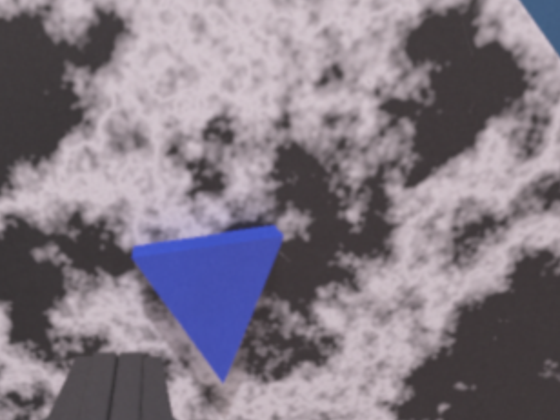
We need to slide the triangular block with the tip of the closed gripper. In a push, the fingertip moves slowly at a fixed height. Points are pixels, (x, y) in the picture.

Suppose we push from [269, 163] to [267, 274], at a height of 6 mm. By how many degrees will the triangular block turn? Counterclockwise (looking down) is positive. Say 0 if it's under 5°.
-36
